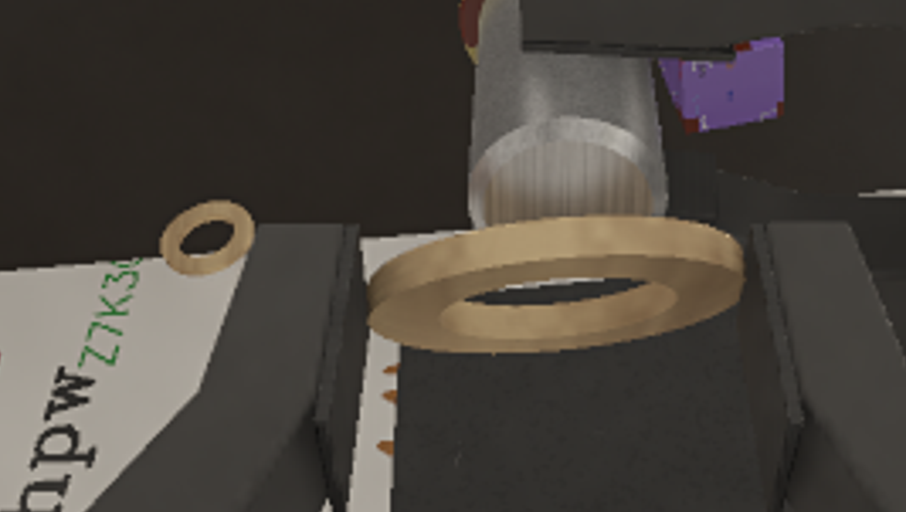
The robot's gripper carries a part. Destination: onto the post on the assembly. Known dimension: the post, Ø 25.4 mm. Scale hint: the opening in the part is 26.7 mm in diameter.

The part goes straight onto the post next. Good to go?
No. Tilt the part's back end 3.9° left and 32.5° closer to the camera, pivoting on its leading end. Shift the part 1.8 mm right and 4.9 mm farther from the camera. Then guide it straight on.
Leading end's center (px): (555, 275)
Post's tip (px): (568, 209)
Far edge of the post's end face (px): (569, 272)
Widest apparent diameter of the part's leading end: 377 px
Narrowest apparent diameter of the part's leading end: 101 px
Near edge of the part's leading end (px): (561, 216)
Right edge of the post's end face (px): (653, 206)
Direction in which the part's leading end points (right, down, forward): [-0.09, -0.94, 0.32]
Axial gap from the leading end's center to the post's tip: 17.6 mm
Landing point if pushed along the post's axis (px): (552, 179)
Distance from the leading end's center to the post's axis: 5.2 mm
